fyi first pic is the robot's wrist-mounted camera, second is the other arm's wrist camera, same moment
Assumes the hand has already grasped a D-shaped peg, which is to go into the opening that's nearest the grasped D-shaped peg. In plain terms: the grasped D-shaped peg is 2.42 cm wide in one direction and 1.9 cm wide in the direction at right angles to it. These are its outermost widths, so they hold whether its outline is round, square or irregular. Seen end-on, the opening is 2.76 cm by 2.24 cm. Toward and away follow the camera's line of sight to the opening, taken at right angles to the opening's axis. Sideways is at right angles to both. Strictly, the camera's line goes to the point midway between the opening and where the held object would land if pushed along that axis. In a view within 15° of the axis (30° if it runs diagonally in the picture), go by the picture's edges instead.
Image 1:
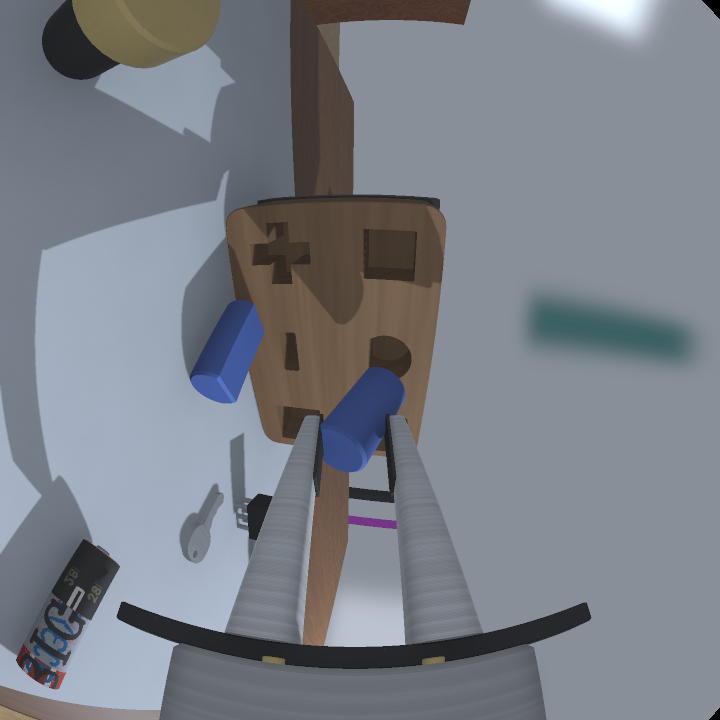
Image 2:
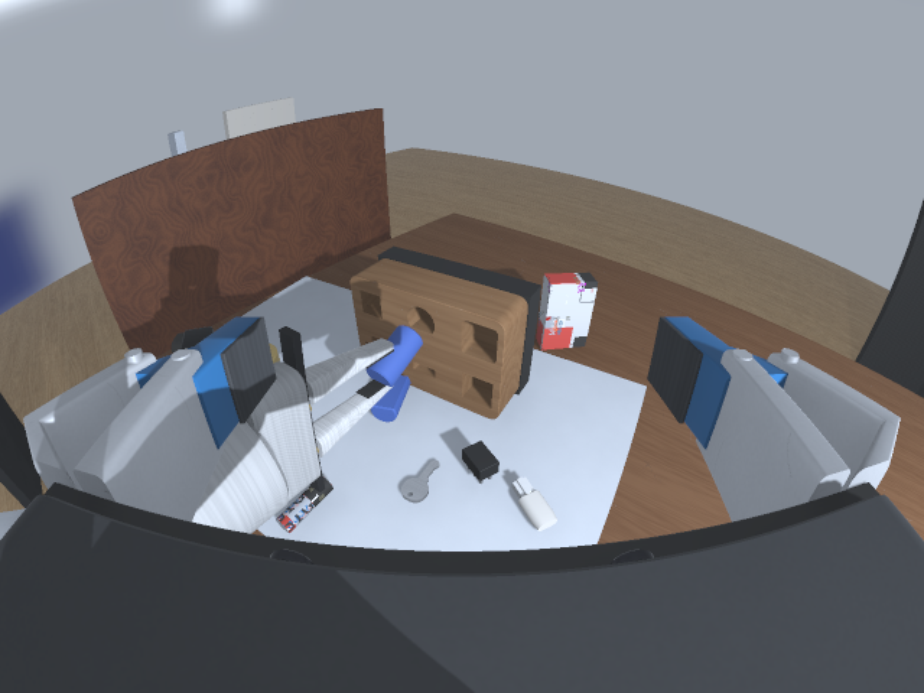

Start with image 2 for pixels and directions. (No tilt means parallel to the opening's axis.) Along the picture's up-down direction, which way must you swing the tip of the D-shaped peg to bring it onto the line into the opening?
Downward
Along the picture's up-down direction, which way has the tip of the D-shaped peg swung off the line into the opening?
Upward
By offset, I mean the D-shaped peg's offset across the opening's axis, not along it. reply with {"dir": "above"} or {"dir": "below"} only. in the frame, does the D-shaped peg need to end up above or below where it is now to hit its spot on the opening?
{"dir": "above"}
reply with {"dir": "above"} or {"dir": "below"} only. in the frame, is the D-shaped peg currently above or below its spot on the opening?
{"dir": "below"}
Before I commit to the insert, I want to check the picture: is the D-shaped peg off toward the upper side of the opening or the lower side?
It's off toward the lower side in the picture.
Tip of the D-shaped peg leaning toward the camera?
Yes
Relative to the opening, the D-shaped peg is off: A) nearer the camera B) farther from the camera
A
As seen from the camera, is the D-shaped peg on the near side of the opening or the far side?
near
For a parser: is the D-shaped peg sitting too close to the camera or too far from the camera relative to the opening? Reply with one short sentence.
It is too close to the camera.
